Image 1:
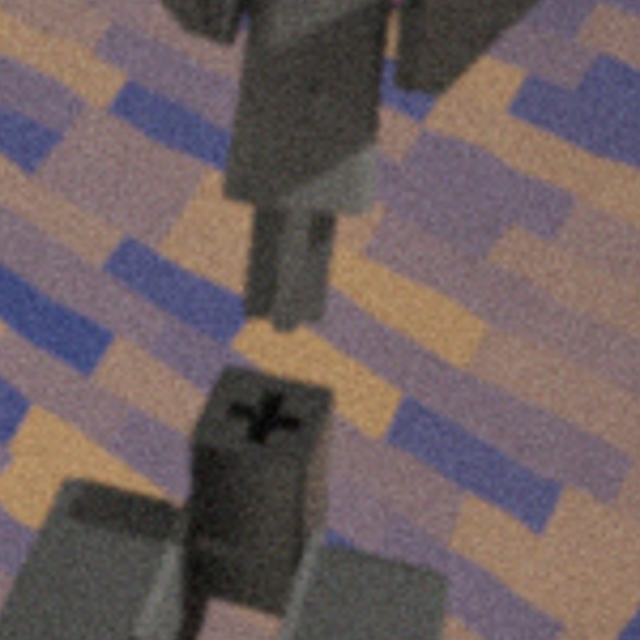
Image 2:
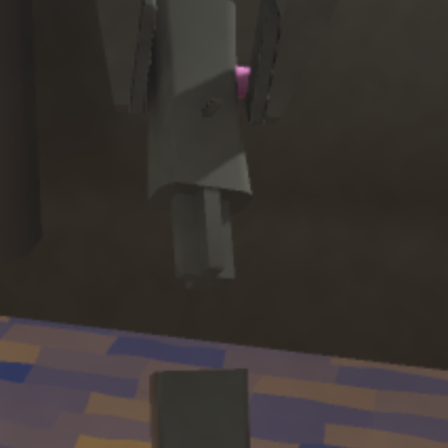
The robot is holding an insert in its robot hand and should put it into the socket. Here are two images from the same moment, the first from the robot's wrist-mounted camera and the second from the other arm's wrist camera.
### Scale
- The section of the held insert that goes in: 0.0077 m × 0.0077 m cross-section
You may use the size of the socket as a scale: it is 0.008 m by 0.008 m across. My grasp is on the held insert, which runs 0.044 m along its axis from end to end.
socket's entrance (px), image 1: (263, 414)
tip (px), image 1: (282, 317)
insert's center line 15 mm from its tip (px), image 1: (300, 167)
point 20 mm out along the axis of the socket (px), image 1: (267, 253)
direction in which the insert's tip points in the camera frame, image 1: [-0.09, 0.96, 0.26]
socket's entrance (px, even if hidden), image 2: (197, 372)
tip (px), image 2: (205, 279)
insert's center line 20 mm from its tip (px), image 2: (196, 151)
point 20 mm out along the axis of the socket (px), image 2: (192, 227)
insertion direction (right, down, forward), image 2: [0.03, 1.00, -0.03]
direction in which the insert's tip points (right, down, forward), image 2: [0.02, 0.94, -0.33]
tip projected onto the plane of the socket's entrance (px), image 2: (208, 372)
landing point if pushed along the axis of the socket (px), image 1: (278, 416)

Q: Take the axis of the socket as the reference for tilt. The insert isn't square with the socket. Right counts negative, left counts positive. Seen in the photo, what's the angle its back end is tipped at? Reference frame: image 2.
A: 2°

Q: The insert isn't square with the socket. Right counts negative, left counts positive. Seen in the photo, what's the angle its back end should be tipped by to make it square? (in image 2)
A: -2°

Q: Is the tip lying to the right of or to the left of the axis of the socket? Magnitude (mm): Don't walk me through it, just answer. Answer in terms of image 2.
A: 2 mm right

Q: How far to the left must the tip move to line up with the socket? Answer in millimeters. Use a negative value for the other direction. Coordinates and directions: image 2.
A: 2

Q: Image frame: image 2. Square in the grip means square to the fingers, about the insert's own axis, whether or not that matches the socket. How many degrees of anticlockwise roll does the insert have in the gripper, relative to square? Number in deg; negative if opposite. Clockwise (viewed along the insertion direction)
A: 16

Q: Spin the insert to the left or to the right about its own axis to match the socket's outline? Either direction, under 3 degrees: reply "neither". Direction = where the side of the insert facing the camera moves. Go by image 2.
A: left

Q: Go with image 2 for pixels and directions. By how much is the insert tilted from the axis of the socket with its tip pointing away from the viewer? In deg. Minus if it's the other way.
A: -17

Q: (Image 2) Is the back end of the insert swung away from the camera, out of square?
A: Yes
